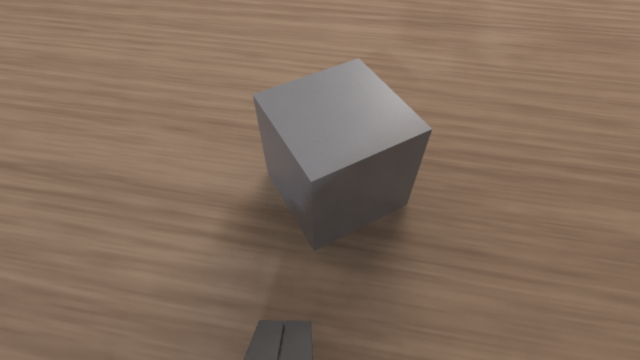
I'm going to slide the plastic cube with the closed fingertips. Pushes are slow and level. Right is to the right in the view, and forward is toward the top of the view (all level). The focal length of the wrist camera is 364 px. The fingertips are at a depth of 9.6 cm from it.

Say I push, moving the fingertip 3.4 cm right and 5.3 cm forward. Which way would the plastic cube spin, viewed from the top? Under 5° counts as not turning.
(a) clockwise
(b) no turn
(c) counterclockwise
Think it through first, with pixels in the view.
The push goes from [285, 355] to [390, 192].
In the view, it goes mostly up.
The center of mass is at [336, 154]. Projected to the push's height, it's at [335, 166].
The push's line passes right of the center of mass.
Pushing up, right of the center of mass, turns it counterclockwise.
Answer: c
